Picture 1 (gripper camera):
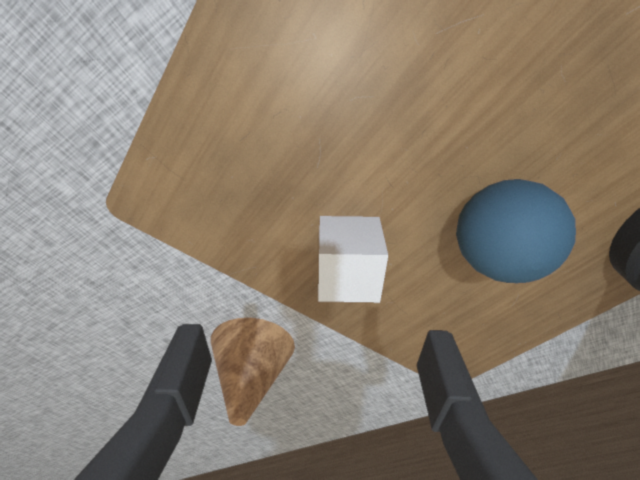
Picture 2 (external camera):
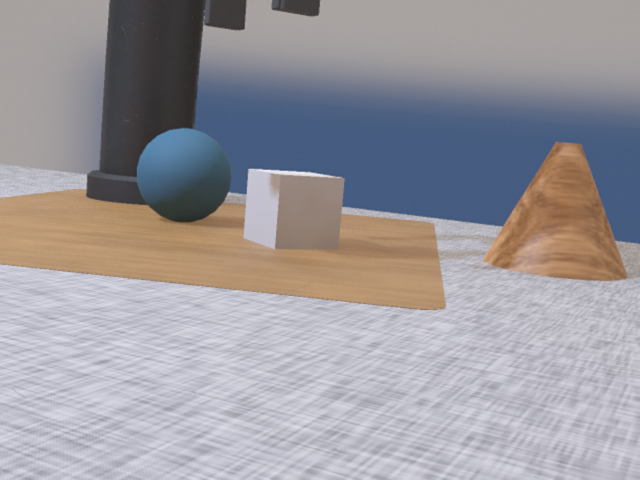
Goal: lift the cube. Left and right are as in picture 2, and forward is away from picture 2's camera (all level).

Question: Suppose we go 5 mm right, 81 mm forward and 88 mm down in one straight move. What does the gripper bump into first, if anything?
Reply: The ball
